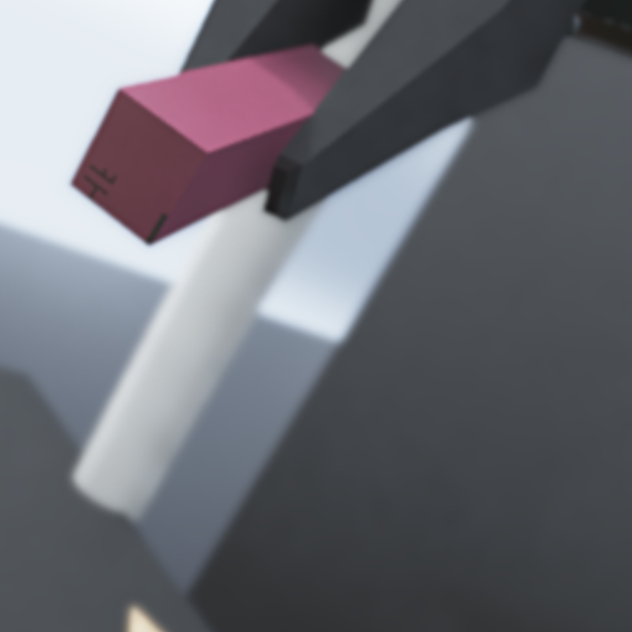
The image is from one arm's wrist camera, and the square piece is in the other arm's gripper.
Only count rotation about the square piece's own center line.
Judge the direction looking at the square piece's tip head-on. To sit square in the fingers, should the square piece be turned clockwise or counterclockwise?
Counterclockwise
